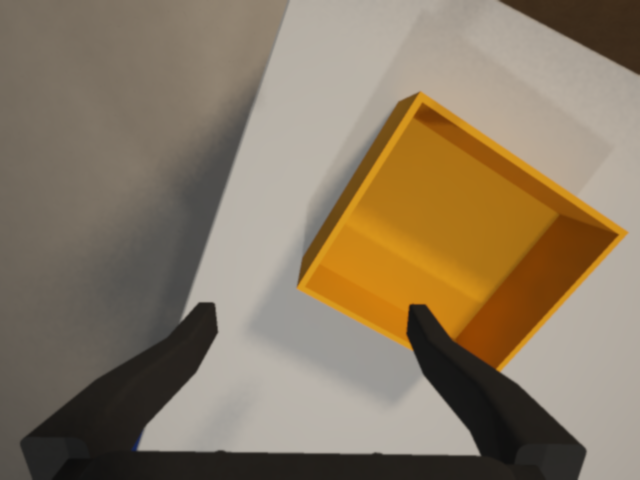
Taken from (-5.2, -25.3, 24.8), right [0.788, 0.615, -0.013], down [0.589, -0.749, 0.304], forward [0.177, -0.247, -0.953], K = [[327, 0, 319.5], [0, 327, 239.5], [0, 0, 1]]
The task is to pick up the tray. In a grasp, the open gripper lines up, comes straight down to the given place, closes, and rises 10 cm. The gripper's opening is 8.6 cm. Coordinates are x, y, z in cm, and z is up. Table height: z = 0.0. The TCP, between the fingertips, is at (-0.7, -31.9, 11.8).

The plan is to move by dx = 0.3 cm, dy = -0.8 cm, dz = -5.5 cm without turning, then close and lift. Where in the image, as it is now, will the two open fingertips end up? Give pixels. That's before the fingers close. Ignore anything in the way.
(241, 284) and (380, 285)

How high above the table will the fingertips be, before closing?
6.3 cm

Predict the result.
The fingers miss it, and close on air.
